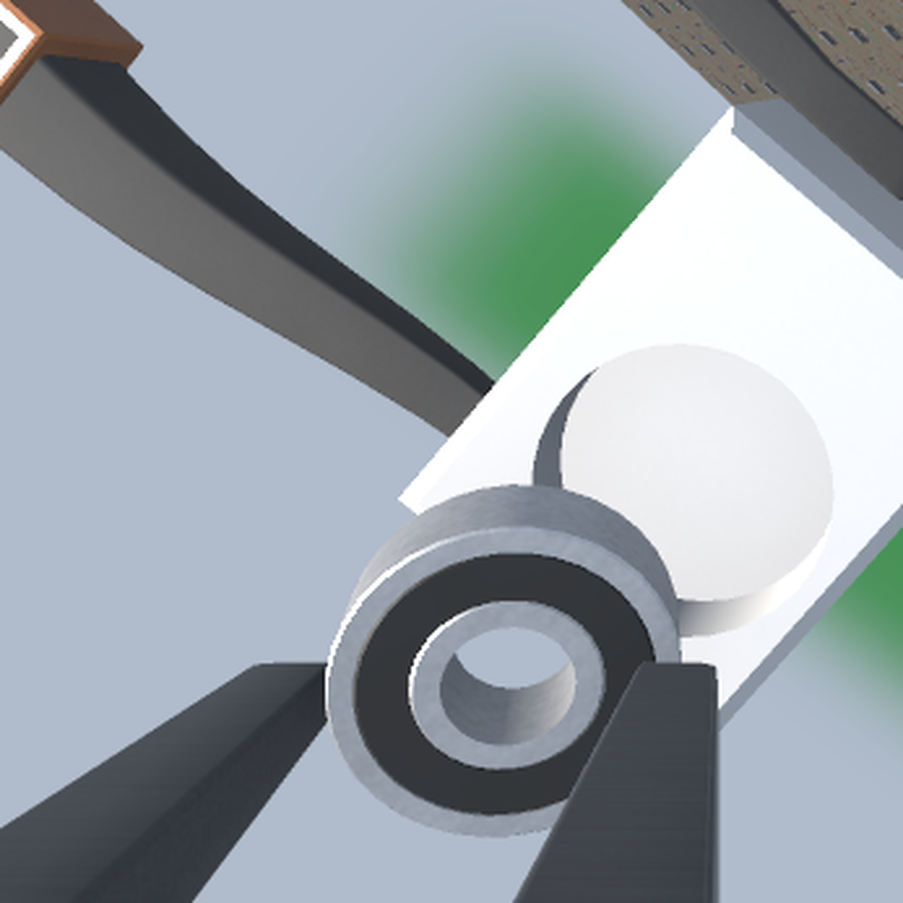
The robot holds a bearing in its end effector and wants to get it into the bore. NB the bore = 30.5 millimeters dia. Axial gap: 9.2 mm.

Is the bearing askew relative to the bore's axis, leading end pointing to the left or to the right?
left
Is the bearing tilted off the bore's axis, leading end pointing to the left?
yes
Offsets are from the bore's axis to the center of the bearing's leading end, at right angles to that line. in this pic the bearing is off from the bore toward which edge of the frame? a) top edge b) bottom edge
b
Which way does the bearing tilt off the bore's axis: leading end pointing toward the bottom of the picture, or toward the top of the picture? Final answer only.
up
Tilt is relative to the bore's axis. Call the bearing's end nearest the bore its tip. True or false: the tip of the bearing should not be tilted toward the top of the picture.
True
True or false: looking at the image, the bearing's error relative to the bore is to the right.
False
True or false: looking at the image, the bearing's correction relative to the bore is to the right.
True
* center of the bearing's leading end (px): [516, 633]
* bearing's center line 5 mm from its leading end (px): [512, 659]
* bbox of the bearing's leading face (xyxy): [345, 484, 678, 775]
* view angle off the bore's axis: 21°
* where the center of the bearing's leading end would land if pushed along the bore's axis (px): [546, 597]
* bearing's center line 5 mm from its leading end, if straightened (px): [498, 655]
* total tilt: 15°
